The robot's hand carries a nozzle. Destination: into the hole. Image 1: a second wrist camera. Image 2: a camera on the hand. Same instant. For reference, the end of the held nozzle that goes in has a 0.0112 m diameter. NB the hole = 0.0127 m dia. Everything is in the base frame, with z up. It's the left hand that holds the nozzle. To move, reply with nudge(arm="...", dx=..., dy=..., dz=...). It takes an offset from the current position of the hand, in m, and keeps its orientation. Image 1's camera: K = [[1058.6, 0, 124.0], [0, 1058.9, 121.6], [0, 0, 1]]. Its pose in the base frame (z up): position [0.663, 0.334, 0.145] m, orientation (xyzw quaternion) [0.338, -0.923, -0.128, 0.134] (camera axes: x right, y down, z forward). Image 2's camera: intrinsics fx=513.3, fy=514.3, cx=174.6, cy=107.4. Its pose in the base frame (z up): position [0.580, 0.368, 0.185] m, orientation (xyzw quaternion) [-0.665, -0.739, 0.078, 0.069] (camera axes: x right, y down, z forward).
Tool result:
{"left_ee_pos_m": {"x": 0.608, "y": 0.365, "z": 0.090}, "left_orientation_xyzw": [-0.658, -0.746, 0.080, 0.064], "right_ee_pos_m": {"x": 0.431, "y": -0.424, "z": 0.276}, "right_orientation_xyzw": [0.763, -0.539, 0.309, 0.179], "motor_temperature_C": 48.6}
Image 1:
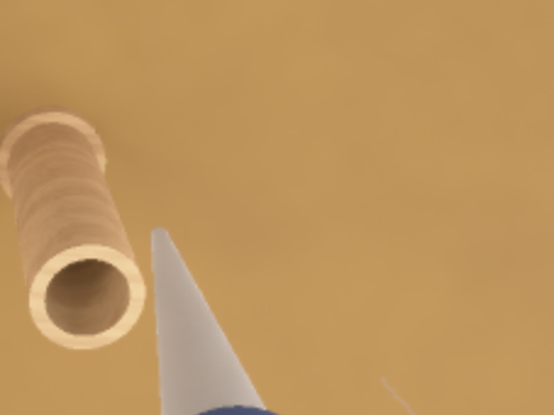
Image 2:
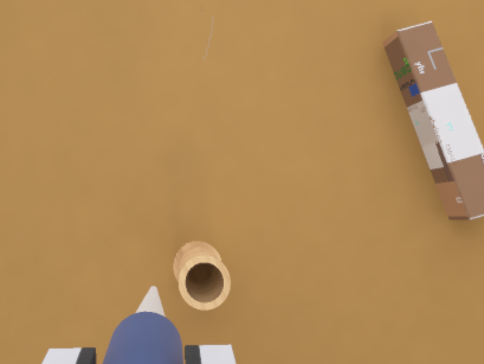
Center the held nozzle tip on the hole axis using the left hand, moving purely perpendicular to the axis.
nudge(arm="left", dx=-0.003, dy=0.016, dz=0.000)
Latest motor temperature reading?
48.6 C
